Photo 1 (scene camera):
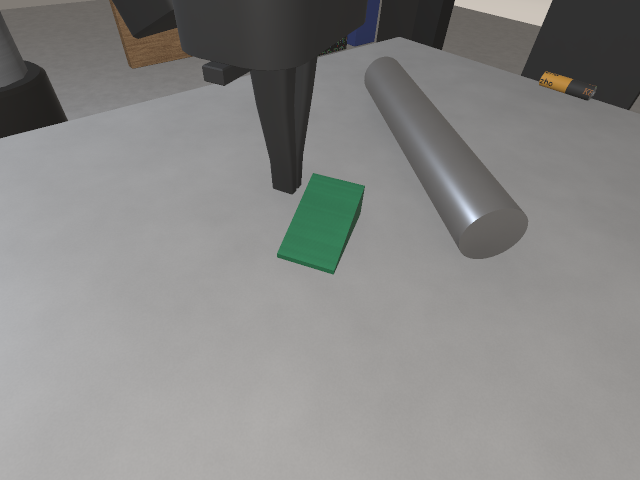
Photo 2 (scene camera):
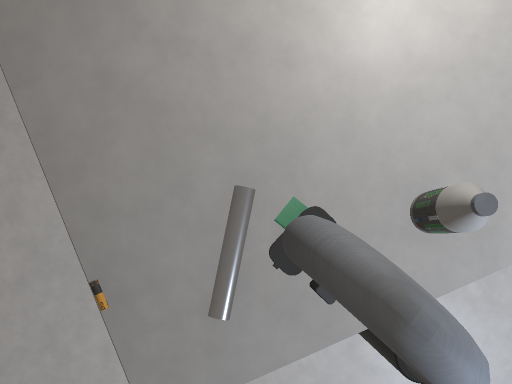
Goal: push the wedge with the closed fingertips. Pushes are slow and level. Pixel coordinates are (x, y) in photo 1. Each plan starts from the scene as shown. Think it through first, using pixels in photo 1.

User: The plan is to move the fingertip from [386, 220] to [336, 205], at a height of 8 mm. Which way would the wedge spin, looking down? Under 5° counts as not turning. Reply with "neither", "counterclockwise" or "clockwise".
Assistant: Center of mass: [326, 217]
Looking along the push, its line passes 11 mm right of the center of mass.
Pushing on the right turns it counterclockwise.
Answer: counterclockwise

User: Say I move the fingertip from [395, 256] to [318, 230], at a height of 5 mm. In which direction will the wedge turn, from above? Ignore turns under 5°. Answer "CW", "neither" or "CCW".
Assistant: Center of mass: [326, 217]
Looking along the push, its line passes 9 mm left of the center of mass.
Pushing on the left turns it clockwise.
Answer: CW
